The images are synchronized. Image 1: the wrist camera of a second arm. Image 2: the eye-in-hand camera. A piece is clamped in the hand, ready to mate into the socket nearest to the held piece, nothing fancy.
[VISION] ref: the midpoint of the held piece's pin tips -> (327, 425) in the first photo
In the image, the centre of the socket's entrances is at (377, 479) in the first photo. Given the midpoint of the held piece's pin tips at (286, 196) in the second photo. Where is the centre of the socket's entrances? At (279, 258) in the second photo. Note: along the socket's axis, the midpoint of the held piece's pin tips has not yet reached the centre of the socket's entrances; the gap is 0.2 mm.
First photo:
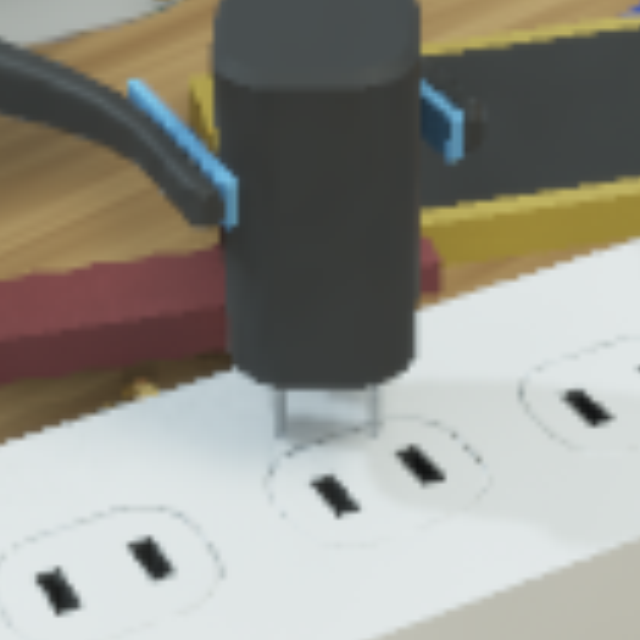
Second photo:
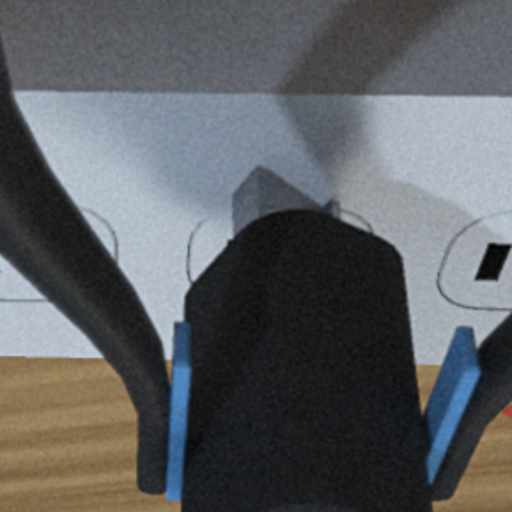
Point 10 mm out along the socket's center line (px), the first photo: (377, 419)
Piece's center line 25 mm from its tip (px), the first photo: (323, 271)
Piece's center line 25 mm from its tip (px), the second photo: (293, 335)
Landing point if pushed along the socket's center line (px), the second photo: (285, 195)
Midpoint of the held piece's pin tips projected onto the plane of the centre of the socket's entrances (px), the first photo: (327, 426)
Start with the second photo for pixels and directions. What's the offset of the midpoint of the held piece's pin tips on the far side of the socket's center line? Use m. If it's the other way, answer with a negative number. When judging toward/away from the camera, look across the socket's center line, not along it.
-0.013
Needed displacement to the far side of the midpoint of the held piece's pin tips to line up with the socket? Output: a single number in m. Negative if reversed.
0.013
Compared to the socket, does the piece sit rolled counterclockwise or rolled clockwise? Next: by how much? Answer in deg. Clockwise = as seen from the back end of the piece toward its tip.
28 degrees clockwise
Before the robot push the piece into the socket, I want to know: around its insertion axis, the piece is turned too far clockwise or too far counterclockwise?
Too far clockwise
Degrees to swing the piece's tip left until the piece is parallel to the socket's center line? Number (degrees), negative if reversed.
0
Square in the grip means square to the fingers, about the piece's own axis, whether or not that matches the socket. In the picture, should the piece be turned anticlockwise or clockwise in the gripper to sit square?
anticlockwise
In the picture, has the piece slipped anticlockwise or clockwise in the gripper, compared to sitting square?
clockwise
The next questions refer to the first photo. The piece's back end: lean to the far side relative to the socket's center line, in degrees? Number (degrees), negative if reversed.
0
